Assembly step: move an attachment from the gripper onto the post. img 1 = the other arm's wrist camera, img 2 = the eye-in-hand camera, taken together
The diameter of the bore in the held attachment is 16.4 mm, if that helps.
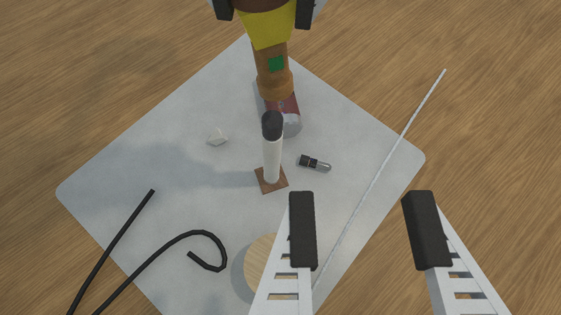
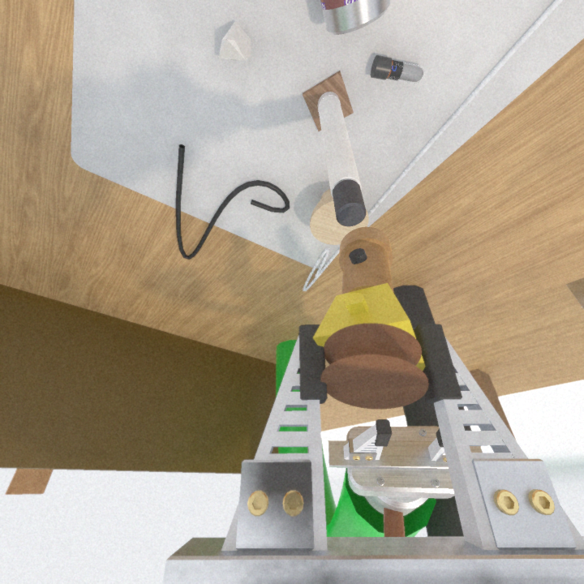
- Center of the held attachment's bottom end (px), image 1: (276, 89)
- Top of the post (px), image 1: (272, 118)
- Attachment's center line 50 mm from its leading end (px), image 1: (263, 7)
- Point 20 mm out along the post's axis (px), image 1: (272, 102)
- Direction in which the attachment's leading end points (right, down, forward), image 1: [0.11, 0.56, 0.82]
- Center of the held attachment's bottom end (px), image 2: (364, 248)
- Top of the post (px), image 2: (351, 216)
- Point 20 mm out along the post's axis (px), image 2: (357, 245)
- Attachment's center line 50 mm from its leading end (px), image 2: (369, 340)
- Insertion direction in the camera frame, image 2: [-0.01, -0.82, 0.58]
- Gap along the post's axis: 27 mm
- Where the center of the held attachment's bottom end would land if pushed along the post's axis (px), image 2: (355, 208)
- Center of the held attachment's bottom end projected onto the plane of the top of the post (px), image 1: (275, 112)

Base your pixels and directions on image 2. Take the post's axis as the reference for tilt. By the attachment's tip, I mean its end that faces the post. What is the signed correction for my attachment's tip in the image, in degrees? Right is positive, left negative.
-5.3°

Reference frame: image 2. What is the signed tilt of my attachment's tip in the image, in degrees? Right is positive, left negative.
5.3°

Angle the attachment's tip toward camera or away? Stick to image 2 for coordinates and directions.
toward

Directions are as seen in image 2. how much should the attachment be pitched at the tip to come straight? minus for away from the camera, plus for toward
+14.1°

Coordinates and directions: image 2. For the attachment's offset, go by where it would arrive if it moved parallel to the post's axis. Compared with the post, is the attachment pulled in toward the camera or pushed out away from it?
Pulled in

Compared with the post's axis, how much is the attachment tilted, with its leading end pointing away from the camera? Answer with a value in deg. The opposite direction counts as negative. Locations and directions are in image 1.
-12.7
